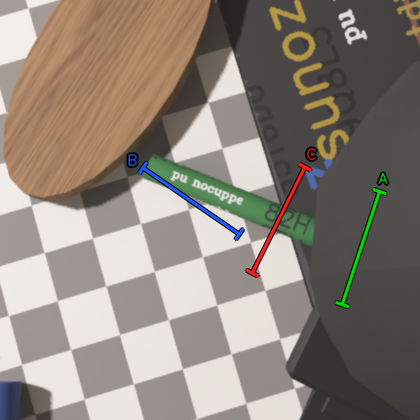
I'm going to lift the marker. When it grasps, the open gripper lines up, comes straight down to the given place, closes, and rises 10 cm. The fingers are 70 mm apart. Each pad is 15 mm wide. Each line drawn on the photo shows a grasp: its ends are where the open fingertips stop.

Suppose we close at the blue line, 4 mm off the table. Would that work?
No
